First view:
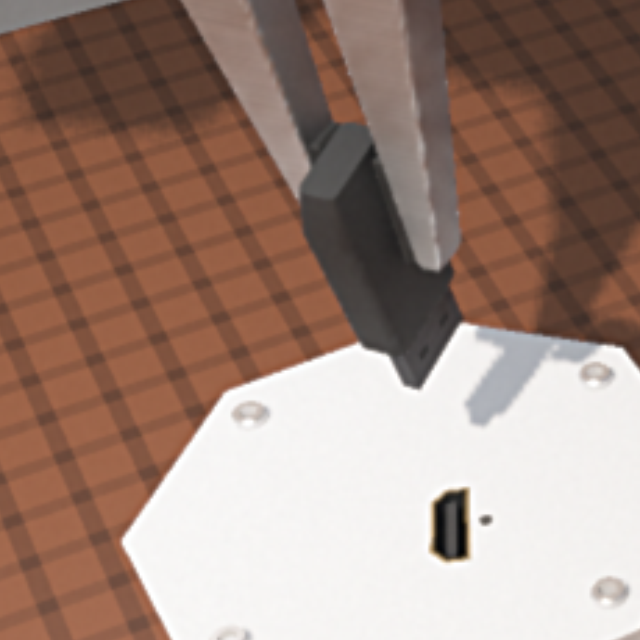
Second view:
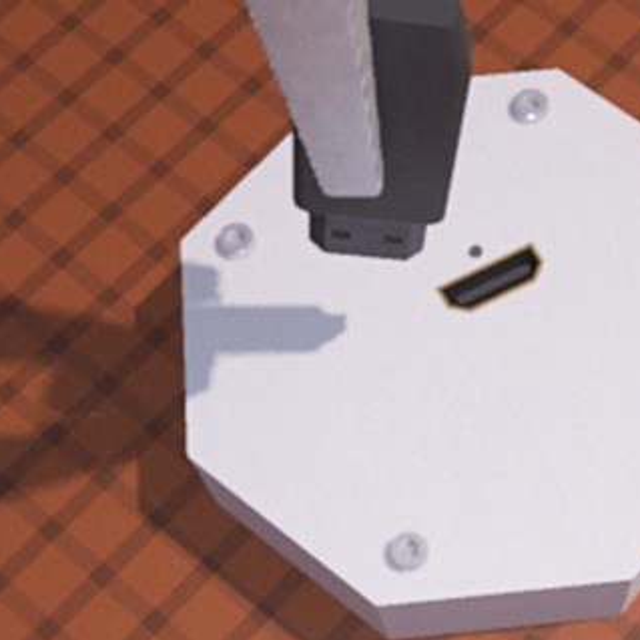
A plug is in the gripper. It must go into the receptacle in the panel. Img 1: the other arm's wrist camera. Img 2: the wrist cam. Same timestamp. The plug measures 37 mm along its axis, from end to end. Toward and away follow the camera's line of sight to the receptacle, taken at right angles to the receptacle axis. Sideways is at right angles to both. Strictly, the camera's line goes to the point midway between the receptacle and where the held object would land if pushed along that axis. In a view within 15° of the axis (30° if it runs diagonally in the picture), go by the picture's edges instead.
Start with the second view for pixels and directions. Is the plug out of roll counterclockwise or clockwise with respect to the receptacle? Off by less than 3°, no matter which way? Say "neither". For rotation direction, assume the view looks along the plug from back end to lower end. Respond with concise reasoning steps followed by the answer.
Across its lower end, its midline runs from [307, 237] to [423, 248]
Matched to the receptacle, that would run from [313, 261] to [417, 225]
So it's rolled about 29° clockwise
Answer: Clockwise
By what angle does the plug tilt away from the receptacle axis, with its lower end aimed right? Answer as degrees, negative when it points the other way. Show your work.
Lower end at [366, 243]
30 mm back along its center line: [382, 56]
If it were straight, that would be at [330, 62]
The difference has a component of 52.3 px right
At about 10.26 px/mm, that's 52.3 / 10.26 = 5.1 mm
Its back end leans asin(5.1 / 30) = 10° that way, so its lower end points left
Answer: -10
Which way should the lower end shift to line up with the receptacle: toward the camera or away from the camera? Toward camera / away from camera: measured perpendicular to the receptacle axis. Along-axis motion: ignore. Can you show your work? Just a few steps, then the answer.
The second view: lower end at [366, 243], receptacle at [493, 281]
The first view: lower end at [428, 351], receptacle at [450, 525]
Let g be the gap along the axis, d the offset away from the second view's camera, and s the offset to the right in the second view
s ≈ -15.9 mm
In the second view it looks 4.7 mm out along the axis: 0.53 g + 0.84 d + 0.07 s = 4.7
In the first view it looks 24.4 mm out along the axis: 0.73 g - 0.4 d - 0.55 s = 24.4
Solving: g = 18.8 mm, d = -4.9 mm
Answer: Away
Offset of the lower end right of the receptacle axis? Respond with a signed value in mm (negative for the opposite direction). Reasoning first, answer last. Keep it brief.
Lower end at [366, 243], receptacle at [493, 281]
Gap along the axis ≈ 18.7 mm
Pushed straight in, it lands at [381, 323]
Its miss has a component of 115.8 px left
Scale that way ≈ 7.28 px/mm
Offset = 115.8 / 7.28 = 15.9 mm
Answer: -15.9
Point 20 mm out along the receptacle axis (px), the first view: [413, 423]
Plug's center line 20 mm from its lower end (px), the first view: [383, 254]
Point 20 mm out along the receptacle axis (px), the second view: [491, 190]
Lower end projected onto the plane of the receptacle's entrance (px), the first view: [461, 447]
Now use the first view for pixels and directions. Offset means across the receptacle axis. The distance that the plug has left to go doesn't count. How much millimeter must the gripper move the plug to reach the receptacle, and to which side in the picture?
5.2 mm to the left
